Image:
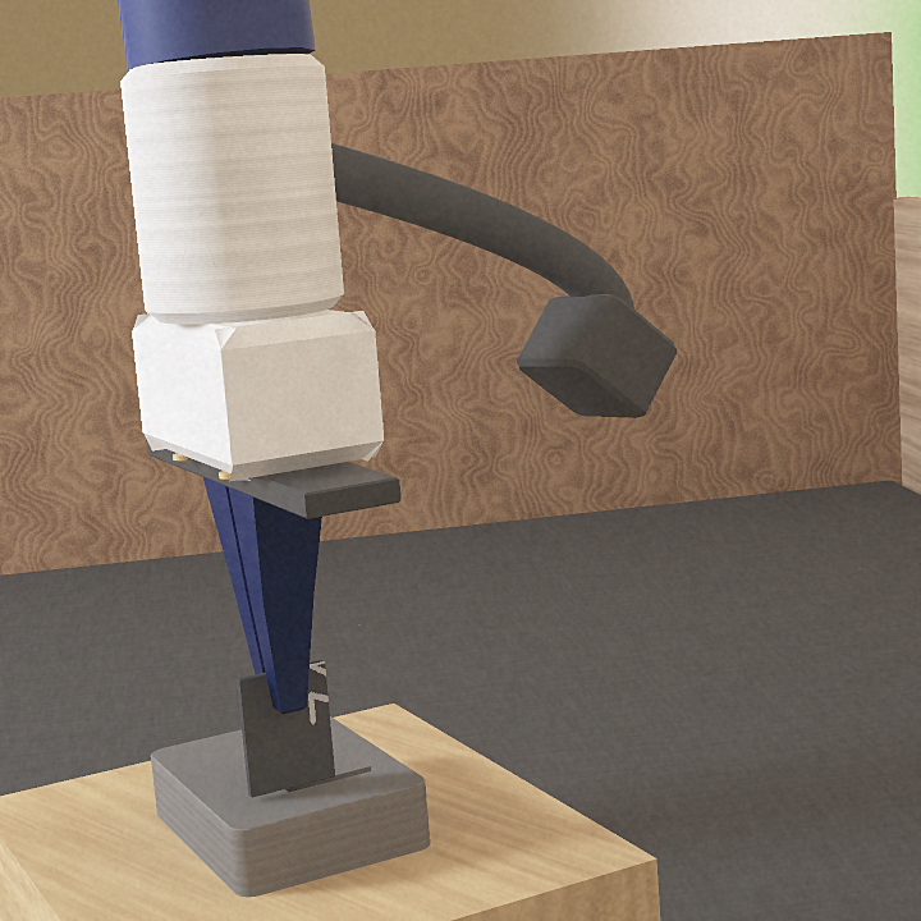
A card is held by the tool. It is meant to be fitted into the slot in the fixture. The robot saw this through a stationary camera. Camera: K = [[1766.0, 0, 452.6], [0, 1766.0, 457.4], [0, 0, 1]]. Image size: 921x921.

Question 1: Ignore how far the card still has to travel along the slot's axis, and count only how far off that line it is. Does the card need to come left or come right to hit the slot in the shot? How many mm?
Right, 10.2 mm
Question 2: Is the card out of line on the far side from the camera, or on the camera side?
On the camera side, 5.3 mm.
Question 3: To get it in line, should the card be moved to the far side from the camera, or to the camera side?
To the far side from the camera, 5.3 mm.
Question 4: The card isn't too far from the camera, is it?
No, it isn't.
